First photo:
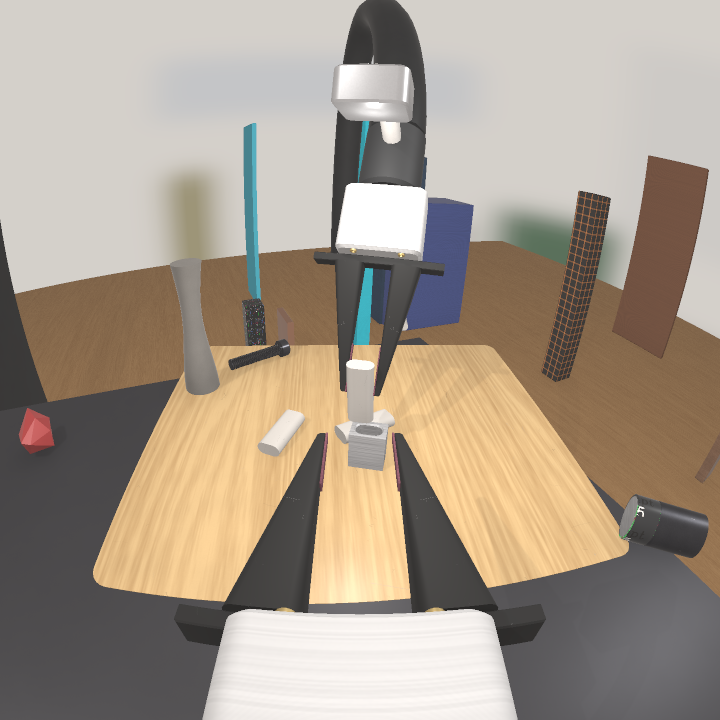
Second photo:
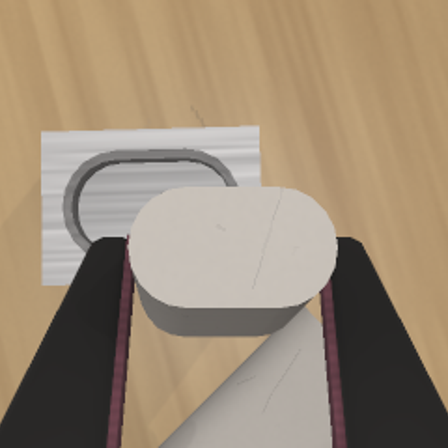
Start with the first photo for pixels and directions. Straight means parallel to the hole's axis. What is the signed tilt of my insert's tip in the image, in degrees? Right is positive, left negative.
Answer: 2°
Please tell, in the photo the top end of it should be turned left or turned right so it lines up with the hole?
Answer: right
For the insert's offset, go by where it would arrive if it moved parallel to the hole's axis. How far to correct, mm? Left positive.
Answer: -6.6 mm
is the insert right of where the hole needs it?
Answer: no
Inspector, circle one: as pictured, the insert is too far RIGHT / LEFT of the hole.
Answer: Left
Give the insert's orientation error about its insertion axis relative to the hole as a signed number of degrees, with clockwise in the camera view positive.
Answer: 2°
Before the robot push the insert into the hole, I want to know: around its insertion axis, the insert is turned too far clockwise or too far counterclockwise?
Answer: Too far clockwise
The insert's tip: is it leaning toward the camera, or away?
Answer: away
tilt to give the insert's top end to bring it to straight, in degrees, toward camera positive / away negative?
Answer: -5°
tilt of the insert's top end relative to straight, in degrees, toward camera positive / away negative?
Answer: +5°
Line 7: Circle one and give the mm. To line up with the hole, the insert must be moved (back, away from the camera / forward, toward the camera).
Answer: Forward, toward the camera, 11.0 mm
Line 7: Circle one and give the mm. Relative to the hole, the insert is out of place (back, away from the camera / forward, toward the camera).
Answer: Back, away from the camera, 11.0 mm
